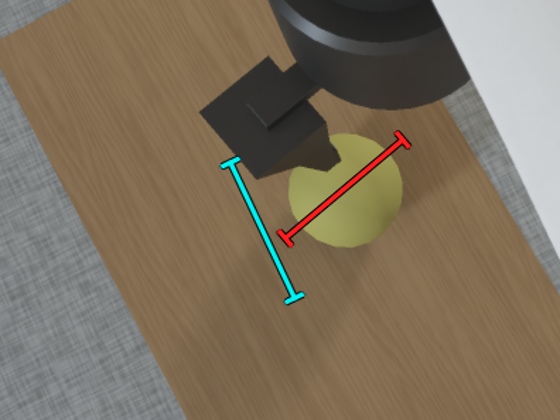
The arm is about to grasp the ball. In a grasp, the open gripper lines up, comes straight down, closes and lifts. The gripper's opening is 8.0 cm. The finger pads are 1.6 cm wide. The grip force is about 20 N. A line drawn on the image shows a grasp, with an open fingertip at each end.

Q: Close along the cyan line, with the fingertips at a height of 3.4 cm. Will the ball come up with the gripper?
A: No.
